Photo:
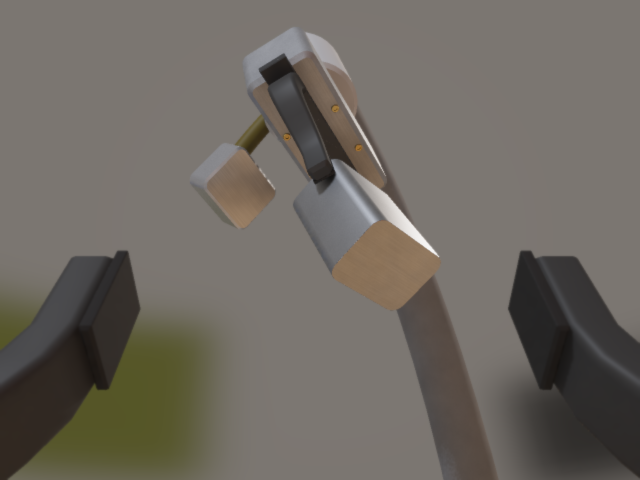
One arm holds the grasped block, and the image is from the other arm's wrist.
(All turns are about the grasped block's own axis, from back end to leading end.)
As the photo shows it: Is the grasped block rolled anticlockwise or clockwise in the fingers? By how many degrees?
Anticlockwise, 18 deg

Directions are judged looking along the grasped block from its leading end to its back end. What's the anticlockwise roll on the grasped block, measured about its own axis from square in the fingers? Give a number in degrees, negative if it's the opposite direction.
18

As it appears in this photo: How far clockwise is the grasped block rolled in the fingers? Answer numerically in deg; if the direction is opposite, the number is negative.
-18

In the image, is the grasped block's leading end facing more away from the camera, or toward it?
Toward

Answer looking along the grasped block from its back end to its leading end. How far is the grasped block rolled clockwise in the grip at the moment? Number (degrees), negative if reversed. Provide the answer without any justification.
18
